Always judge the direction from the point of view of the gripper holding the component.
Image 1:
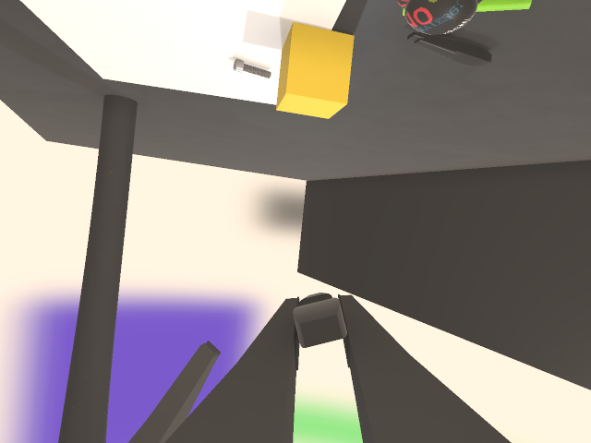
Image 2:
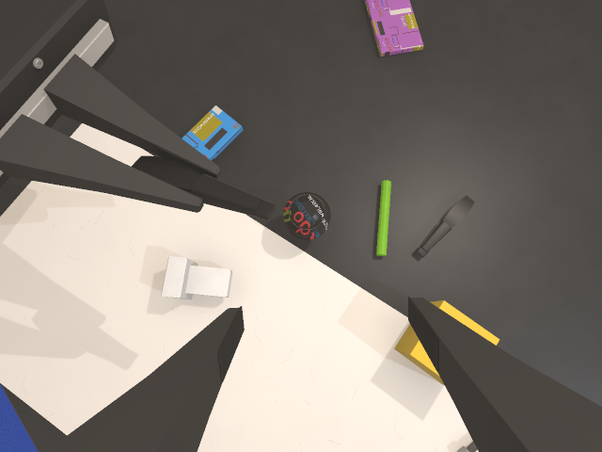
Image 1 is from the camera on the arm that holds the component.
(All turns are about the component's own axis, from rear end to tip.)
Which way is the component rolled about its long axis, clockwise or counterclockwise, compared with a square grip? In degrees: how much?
11 degrees counterclockwise
